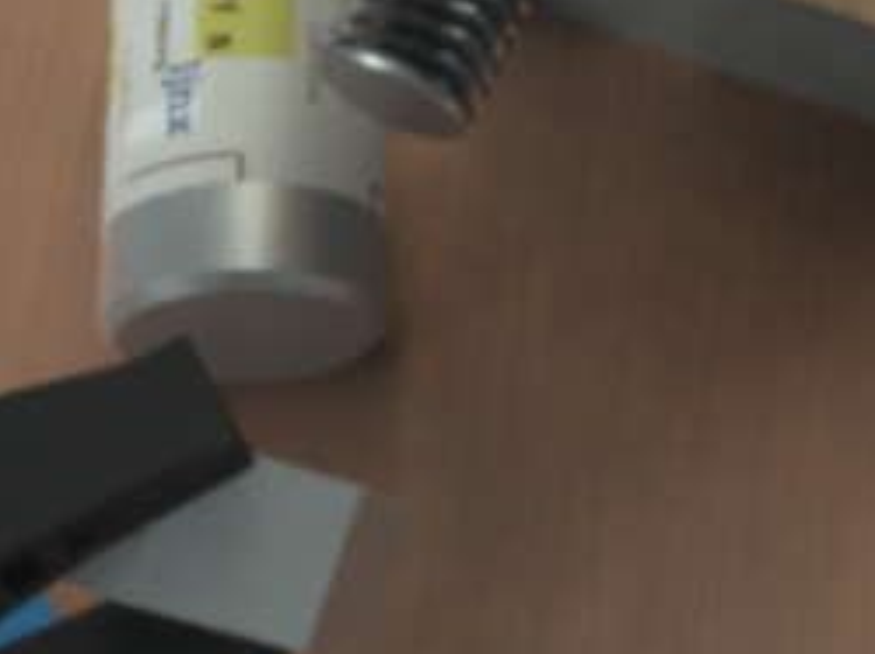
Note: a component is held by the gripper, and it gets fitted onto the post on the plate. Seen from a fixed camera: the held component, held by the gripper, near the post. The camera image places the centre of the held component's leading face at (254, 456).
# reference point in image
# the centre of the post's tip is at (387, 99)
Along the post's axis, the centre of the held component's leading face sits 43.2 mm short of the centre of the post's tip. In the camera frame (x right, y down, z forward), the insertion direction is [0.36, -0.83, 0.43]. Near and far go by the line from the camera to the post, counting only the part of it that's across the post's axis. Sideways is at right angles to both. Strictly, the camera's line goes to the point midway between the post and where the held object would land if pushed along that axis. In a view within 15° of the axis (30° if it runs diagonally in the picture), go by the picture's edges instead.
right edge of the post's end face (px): (458, 135)
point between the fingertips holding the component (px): (269, 487)
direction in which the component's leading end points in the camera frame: [0.28, -0.92, 0.26]
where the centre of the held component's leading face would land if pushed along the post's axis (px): (438, 115)
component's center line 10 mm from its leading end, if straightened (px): (207, 542)

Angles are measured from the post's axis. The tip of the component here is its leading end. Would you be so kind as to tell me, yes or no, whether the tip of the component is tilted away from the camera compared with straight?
No

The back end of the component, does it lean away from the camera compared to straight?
Yes

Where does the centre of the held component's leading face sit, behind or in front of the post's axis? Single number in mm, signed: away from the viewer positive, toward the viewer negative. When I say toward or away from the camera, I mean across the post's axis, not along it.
-3

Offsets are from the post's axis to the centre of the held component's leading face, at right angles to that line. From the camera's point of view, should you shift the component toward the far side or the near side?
The far side

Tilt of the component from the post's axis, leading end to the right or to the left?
left

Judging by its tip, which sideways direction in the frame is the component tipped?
Left
